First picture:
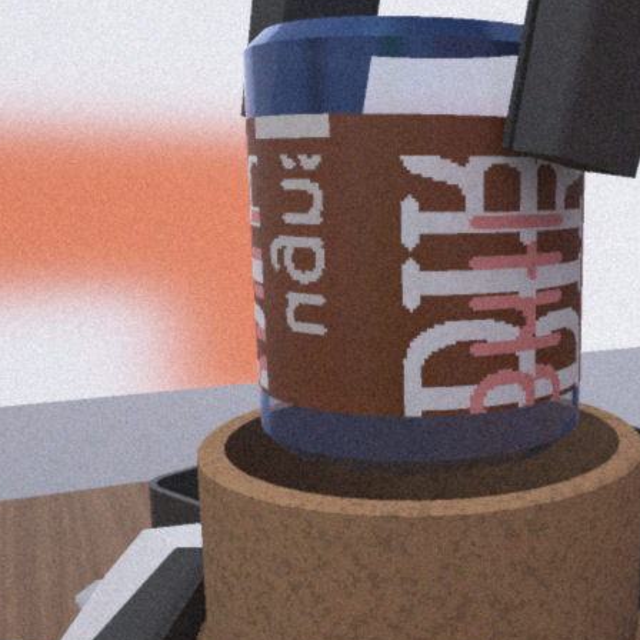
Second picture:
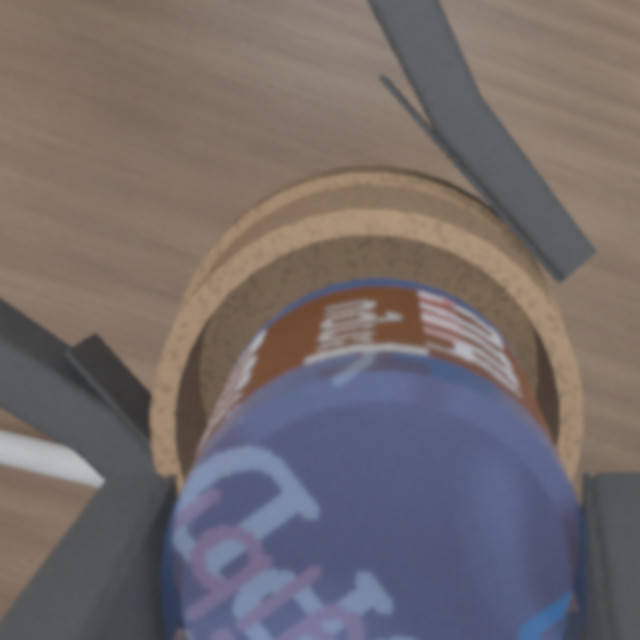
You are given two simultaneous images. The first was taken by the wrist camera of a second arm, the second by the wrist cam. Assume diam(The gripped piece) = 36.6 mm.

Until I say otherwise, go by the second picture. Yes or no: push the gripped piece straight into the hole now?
Yes. It's lined up and straight, so guide it straight in.
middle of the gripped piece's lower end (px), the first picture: [423, 429]
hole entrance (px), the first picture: [425, 433]
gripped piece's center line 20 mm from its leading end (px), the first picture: [420, 259]
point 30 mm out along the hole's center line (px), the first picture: [423, 171]
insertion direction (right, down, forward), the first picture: [-0.01, 0.98, 0.20]
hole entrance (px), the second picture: [369, 423]
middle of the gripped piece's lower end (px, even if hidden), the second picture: [378, 428]
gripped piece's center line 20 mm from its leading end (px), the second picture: [378, 489]
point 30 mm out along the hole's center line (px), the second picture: [368, 523]
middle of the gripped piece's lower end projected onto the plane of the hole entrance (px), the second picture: [378, 427]
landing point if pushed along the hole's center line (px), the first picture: [423, 431]
